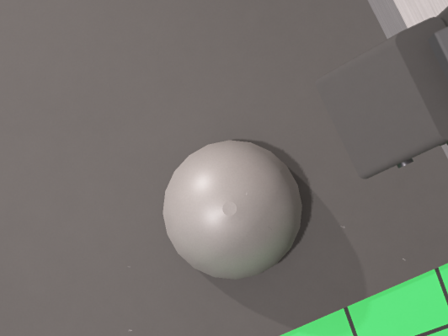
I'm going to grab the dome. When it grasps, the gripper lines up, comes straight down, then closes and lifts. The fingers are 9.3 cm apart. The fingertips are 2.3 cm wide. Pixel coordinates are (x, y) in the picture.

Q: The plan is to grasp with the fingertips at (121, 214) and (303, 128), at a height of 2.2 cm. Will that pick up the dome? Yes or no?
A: No
